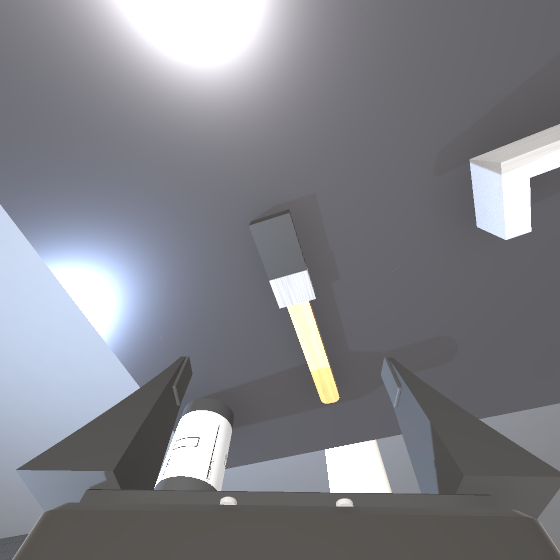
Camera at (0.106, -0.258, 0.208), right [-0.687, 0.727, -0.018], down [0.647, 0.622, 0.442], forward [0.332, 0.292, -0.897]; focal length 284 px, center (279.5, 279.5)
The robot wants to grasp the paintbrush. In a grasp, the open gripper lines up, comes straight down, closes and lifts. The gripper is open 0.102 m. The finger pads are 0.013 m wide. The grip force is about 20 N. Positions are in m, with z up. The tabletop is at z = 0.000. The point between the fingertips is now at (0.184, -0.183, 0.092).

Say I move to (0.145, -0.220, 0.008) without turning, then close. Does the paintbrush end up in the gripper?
Yes.

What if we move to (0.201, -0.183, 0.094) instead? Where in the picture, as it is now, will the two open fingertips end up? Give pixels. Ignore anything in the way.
(172, 383) and (357, 384)

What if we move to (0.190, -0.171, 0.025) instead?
(224, 315) and (358, 315)
